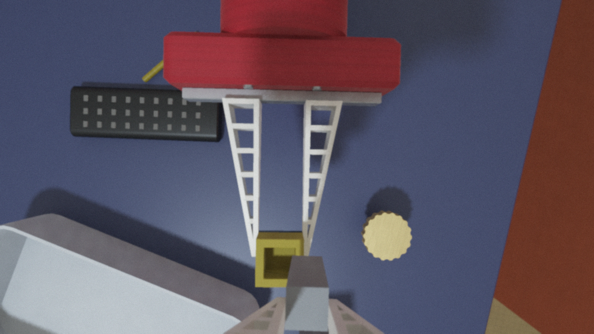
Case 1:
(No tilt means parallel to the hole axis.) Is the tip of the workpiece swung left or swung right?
It's swung right.
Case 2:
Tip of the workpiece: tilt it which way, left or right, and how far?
3° to the left
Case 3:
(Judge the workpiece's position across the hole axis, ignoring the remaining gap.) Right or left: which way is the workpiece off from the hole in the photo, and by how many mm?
Right, 12.7 mm
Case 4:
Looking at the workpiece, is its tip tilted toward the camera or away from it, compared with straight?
away
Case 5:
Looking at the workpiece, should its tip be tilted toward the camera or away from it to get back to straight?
toward
